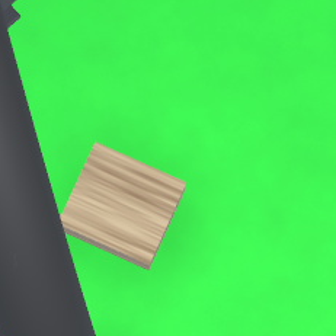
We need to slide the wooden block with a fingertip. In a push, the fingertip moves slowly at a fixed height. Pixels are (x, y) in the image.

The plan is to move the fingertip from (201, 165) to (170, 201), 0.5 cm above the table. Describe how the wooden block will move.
It slides, and turns clockwise by about 15° (seen from above).
